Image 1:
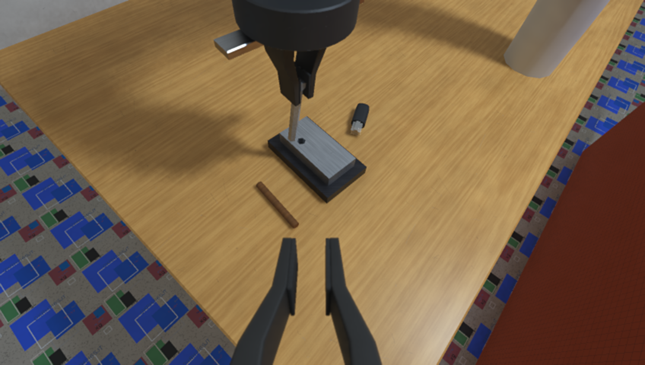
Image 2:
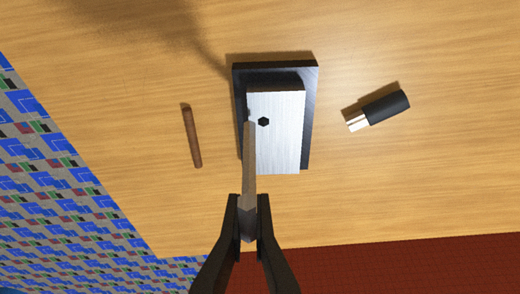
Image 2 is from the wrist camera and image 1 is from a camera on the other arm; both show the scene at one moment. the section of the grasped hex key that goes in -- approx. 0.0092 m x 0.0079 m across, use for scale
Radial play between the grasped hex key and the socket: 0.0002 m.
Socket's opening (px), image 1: [301, 141]
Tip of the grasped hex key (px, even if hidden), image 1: [292, 138]
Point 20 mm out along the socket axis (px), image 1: [301, 128]
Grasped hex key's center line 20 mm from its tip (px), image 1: [293, 126]
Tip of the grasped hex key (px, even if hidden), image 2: [249, 124]
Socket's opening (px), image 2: [263, 121]
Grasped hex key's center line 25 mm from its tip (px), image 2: [249, 151]
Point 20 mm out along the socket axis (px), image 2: [263, 139]
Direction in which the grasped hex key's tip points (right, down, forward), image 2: [-0.02, -0.73, 0.68]
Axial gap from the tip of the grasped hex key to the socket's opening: 8 mm
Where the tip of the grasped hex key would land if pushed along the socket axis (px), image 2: [250, 117]
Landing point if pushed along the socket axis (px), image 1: [292, 143]

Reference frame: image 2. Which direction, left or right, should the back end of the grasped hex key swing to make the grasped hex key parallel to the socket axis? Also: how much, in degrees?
1° left

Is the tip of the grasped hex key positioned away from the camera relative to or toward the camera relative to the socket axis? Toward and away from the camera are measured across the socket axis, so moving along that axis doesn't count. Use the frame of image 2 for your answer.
Toward

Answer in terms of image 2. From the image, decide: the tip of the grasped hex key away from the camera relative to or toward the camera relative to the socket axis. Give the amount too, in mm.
3 mm toward

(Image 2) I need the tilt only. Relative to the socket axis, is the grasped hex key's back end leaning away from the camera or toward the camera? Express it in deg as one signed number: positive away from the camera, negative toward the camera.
7

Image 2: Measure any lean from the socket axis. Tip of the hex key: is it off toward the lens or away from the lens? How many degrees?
Toward the lens, 7°

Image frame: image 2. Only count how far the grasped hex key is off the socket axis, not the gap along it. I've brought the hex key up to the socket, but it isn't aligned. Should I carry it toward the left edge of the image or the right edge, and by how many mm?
The right edge, 10 mm

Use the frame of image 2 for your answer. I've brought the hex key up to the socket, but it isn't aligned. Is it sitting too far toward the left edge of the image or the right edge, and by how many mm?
The left edge, 10 mm

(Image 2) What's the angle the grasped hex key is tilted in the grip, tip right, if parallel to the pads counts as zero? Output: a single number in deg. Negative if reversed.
-1
